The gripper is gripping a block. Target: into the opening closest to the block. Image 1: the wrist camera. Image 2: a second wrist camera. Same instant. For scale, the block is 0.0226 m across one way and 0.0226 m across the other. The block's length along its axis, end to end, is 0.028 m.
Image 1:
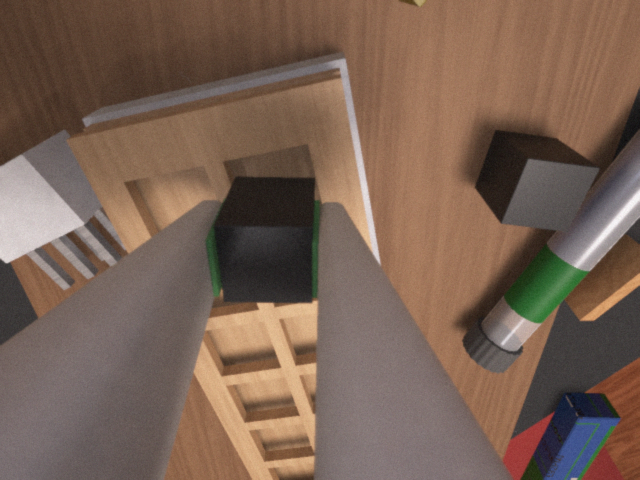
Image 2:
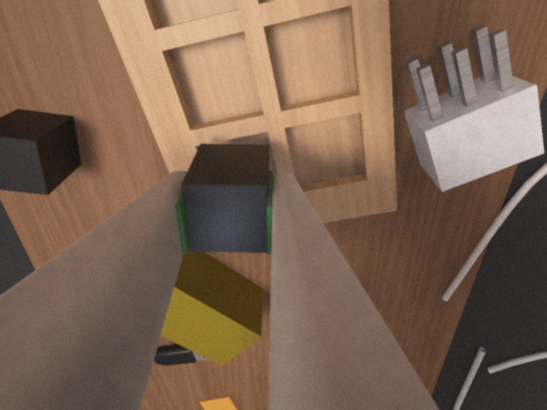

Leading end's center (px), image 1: [276, 212]
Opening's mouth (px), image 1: [276, 192]
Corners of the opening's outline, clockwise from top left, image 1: [222, 161], [307, 143], [326, 220], [248, 235]
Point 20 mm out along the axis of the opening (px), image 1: [269, 224]
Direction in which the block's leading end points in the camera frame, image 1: [0.01, -0.53, 0.85]
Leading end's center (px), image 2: [236, 174]
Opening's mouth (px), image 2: [240, 171]
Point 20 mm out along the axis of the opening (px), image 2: [235, 200]
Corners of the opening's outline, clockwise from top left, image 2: [195, 146], [267, 131], [282, 195], [217, 207]
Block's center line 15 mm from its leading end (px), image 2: [231, 196]
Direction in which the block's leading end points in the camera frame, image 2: [0.01, -0.53, 0.85]
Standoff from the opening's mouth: 7.7 mm
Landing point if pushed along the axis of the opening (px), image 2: [238, 165]
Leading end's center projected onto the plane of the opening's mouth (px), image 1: [279, 200]
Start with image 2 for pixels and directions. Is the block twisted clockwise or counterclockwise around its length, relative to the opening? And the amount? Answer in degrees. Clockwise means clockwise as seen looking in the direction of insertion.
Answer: 13 degrees clockwise
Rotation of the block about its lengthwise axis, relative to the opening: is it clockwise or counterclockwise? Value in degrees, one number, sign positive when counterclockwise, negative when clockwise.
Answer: -13
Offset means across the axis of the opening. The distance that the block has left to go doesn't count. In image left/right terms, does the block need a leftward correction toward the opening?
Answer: No
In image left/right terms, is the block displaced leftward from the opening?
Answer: Yes
